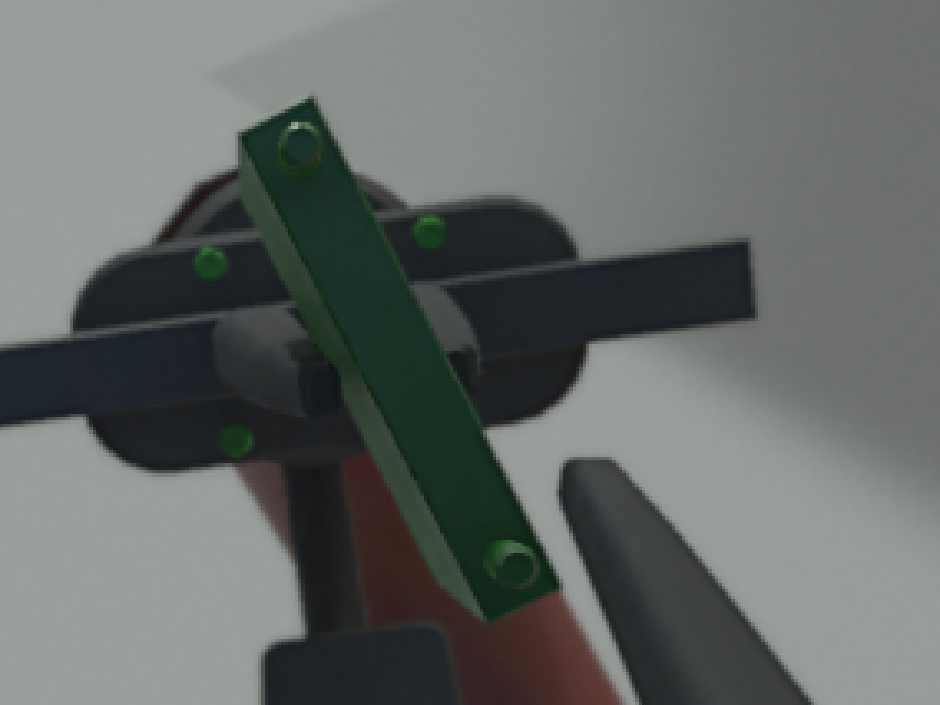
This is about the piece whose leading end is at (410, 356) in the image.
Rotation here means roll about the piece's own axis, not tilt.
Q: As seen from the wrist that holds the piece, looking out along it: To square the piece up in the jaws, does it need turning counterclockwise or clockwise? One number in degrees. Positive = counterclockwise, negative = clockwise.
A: 19.1
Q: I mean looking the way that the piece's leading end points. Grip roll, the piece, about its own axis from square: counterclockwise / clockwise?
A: clockwise
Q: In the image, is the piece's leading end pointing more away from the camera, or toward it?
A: toward
